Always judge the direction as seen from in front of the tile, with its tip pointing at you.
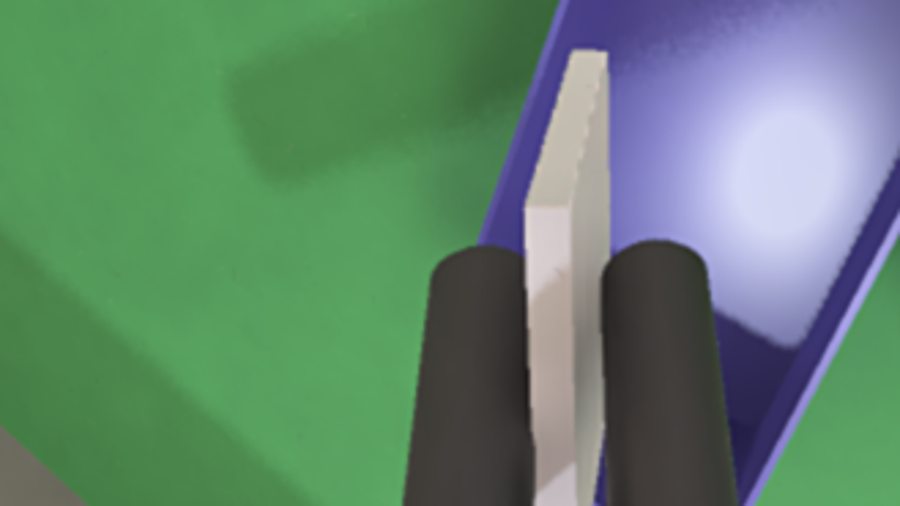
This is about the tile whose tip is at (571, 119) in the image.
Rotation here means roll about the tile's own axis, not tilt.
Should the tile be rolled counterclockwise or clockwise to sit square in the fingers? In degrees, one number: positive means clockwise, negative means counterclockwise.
-9
